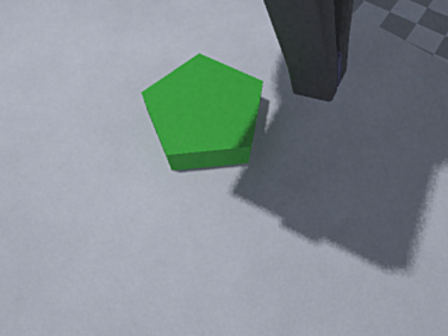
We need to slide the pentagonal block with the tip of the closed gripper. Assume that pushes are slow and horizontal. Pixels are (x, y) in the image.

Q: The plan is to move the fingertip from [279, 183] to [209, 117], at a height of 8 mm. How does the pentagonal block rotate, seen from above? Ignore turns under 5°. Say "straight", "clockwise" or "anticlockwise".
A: straight
